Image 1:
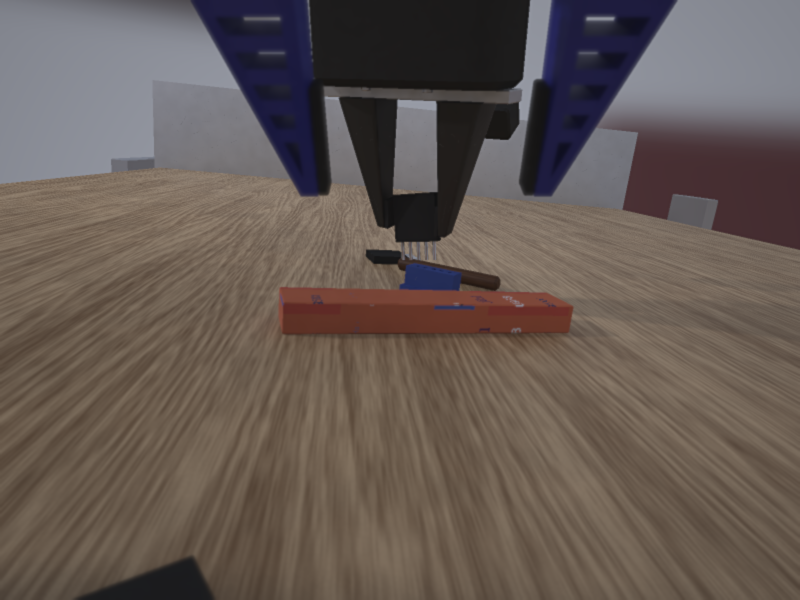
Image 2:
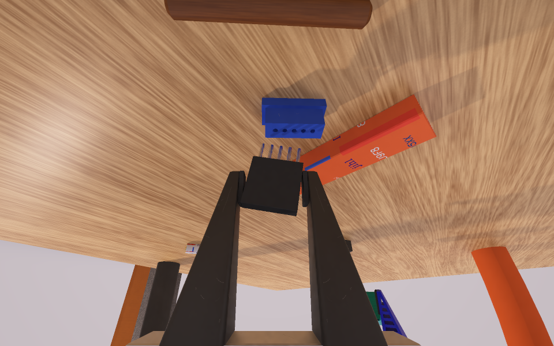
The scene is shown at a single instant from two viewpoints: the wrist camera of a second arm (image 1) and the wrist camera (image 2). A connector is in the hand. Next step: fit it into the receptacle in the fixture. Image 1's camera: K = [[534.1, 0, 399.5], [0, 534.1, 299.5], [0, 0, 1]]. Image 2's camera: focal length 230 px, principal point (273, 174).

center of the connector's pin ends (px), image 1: (418, 259)
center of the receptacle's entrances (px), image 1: (433, 269)
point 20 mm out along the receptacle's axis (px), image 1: (437, 235)
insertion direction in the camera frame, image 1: [-0.09, 0.96, 0.26]
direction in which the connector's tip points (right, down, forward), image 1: [0.06, 0.98, 0.18]
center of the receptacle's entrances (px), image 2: (294, 131)
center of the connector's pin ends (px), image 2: (281, 146)
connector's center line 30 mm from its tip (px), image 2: (271, 194)
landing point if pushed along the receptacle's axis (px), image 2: (280, 139)
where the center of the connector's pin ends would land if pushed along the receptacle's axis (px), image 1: (418, 268)
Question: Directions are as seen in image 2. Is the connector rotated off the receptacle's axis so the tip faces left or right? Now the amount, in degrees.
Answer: right, 10 degrees
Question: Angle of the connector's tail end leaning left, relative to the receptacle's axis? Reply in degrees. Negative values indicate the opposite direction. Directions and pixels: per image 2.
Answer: 10
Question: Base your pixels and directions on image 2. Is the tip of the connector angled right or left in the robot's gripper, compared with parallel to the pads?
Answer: right
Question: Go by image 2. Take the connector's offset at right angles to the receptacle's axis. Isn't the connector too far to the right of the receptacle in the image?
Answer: No
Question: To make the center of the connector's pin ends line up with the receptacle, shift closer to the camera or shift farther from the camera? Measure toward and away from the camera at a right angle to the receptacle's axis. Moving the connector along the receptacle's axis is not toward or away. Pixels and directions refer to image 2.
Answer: closer
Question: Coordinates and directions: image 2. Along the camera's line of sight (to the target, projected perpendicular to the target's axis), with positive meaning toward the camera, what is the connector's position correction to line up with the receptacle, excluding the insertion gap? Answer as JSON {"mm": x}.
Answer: {"mm": 6.3}
